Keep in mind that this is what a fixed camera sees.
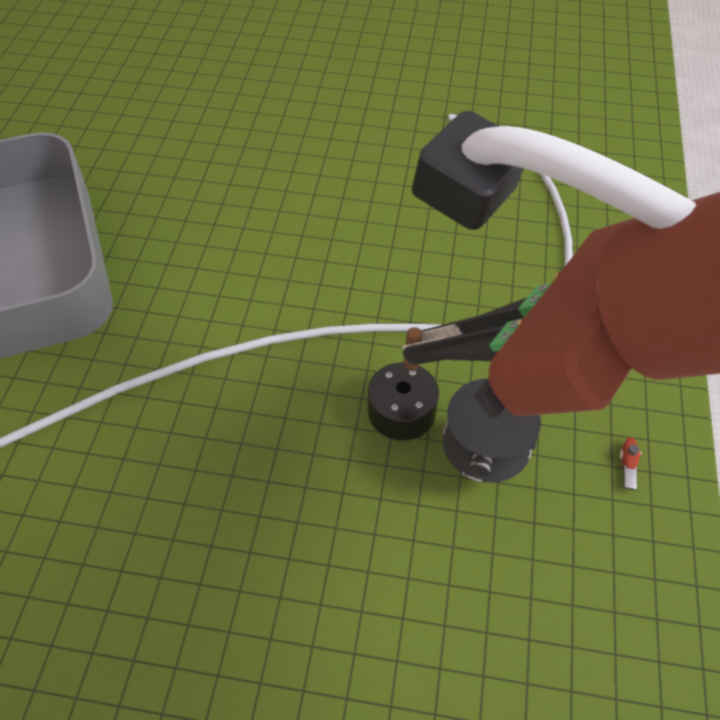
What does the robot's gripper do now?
Shift the held pin 4 mm to the left and 2 mm further from the camera. Then push it straight in.
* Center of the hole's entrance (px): (403, 387)
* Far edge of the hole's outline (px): (404, 381)
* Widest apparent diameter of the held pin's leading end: 11 px
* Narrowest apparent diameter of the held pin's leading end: 9 px
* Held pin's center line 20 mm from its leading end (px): (413, 344)
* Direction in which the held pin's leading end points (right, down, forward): [-0.01, 0.58, 0.81]
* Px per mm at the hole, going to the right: 1.7
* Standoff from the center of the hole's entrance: 26 mm
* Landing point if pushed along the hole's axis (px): (409, 390)
